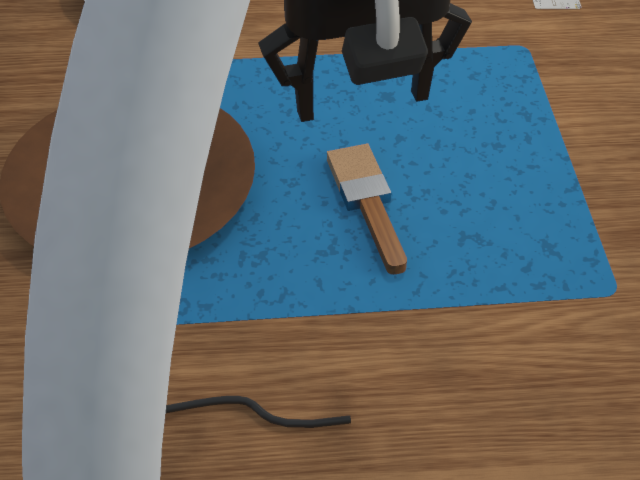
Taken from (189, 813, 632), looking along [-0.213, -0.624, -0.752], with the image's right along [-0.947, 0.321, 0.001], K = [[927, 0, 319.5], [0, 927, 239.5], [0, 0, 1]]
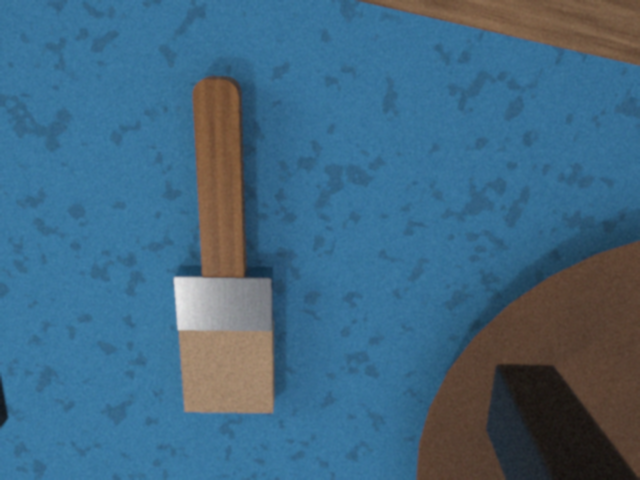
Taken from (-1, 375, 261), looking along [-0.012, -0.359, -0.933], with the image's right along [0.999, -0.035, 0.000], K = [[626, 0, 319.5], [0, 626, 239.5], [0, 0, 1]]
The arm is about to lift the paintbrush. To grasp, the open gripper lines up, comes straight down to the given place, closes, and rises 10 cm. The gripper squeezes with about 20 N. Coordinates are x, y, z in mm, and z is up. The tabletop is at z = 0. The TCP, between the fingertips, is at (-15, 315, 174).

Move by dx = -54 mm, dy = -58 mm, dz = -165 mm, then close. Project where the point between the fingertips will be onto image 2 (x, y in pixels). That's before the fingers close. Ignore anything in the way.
(175, 288)

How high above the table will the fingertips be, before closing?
9 mm

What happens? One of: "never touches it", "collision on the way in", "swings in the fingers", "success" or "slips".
collision on the way in
